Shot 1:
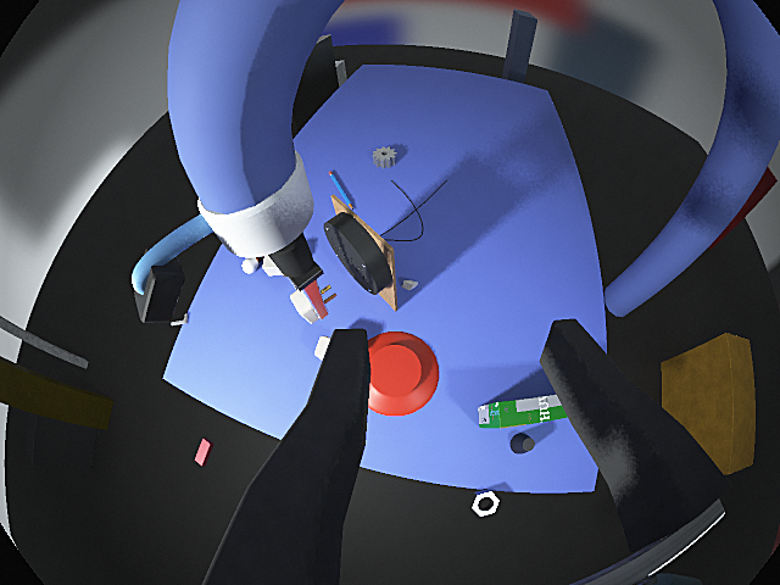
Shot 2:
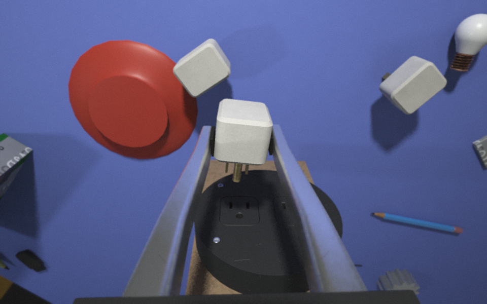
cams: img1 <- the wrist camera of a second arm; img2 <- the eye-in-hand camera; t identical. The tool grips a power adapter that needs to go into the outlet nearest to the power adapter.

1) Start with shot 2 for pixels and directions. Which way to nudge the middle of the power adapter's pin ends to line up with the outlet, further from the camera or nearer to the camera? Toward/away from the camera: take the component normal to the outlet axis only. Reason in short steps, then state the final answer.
Shot 2: tip at (236, 175), outlet at (239, 209)
Shot 1: tip at (332, 288), outlet at (359, 270)
Let g be the gap along the axis, d the offset away from shot 2's camera, and s the offset to the right in shot 2
s ≈ -2.7 mm
In shot 2 it looks 20.9 mm out along the axis: 0.74 g + 0.68 d + 0.01 s = 20.9
In shot 1 it looks 35.9 mm out along the axis: 0.98 g + 0.19 d + 0.1 s = 35.9
Solving: g = 39.2 mm, d = -11.9 mm
=> Further

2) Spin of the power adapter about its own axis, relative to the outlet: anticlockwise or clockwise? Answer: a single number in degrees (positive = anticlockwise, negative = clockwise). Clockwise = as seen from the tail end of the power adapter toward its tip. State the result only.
-1

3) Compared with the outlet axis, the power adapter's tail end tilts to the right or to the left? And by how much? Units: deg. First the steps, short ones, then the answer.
Tip at (236, 175)
30 mm back along its center line: (242, 131)
If it were straight, that would be at (237, 132)
The difference has a component of 4.5 px to the right
At about 1.75 px/mm, that's 4.5 / 1.75 = 2.6 mm
Its tail end leans asin(2.6 / 30) = 5° that way, so its tip points to the left
=> Right, 5°

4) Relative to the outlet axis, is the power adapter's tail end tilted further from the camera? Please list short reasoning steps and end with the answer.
If it were straight, the power adapter would be seen about 54° from end-on
It's seen about 59° from end-on
Its tail end leans 59 - 54 = 5° further from the camera, so its tip points nearer to the camera
=> Yes
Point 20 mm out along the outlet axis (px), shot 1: (346, 281)
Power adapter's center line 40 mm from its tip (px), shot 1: (302, 308)
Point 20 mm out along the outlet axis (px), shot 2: (240, 188)
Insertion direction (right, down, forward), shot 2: [-0.03, 0.86, 0.51]
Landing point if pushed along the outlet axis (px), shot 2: (235, 221)
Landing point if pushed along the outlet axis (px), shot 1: (359, 267)

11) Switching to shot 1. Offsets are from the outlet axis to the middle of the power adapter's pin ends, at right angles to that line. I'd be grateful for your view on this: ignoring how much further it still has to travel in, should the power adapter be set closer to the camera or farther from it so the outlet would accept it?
farther
